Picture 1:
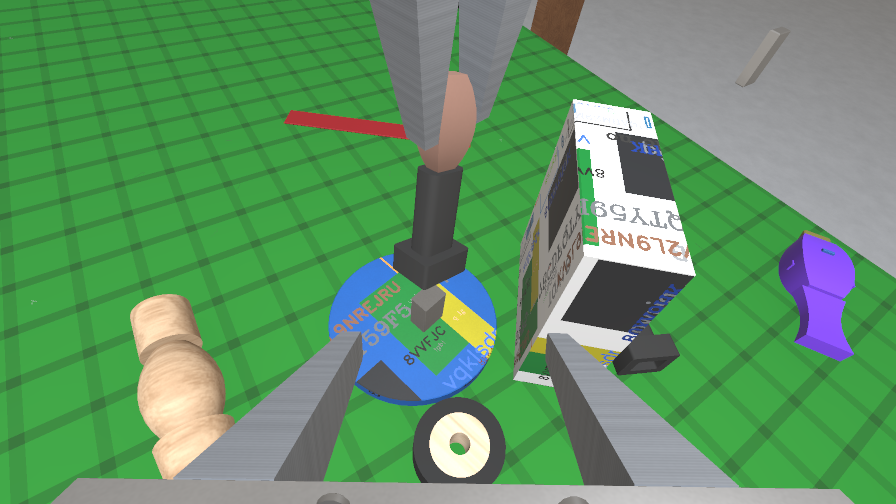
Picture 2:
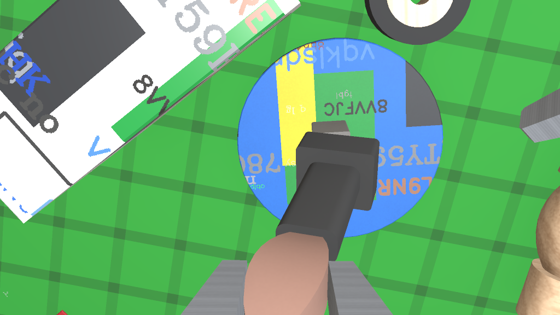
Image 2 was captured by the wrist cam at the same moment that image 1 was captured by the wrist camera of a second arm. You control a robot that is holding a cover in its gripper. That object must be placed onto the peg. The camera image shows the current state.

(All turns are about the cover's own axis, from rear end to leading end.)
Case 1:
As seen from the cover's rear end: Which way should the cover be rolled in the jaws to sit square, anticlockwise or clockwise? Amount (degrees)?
2° clockwise
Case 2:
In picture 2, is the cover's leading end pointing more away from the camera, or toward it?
away
